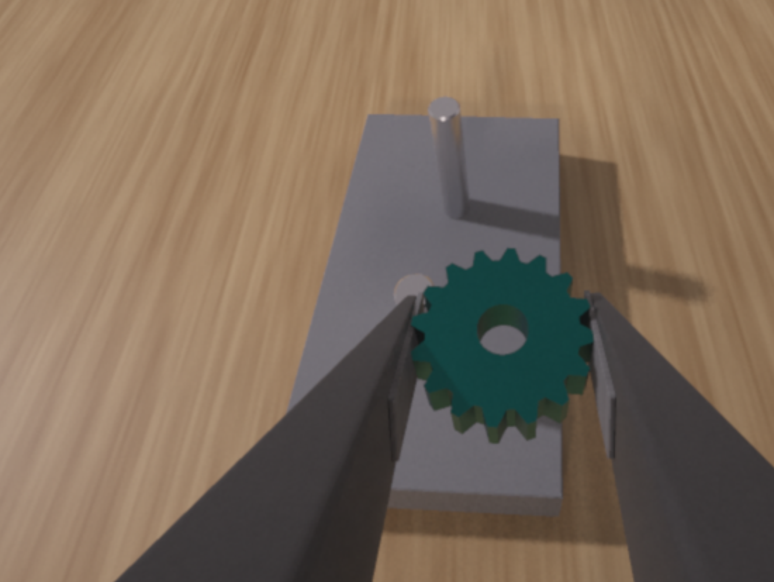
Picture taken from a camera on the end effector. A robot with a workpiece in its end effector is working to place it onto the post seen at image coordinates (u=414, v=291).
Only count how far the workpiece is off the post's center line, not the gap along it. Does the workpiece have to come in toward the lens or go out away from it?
out
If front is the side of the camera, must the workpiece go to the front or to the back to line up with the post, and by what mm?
To the back, 23.2 mm.
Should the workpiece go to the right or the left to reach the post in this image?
The left
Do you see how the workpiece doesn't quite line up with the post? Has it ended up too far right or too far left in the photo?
It's ended up too far right.
